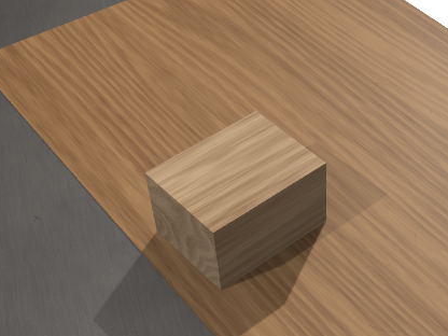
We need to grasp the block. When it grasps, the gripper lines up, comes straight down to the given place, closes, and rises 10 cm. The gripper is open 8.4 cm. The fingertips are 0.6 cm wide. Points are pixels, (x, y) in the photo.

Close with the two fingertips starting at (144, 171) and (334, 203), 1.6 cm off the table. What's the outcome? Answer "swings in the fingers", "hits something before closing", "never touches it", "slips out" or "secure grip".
secure grip
